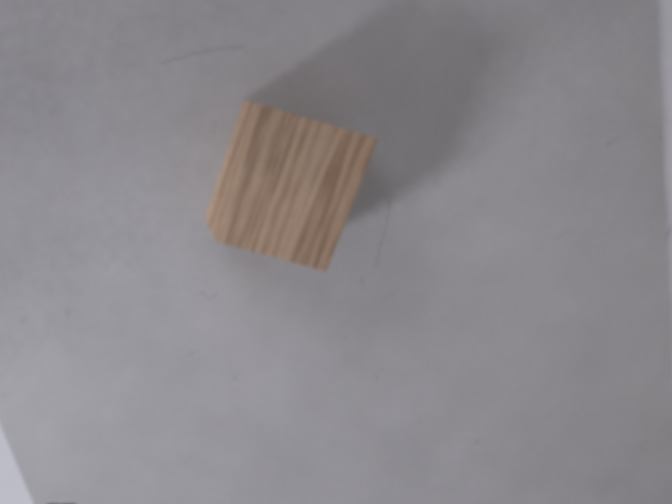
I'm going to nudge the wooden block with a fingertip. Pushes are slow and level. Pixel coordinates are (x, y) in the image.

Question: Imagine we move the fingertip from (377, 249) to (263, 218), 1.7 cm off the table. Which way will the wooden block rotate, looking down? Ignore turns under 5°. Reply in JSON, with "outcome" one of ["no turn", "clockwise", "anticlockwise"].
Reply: {"outcome": "clockwise"}
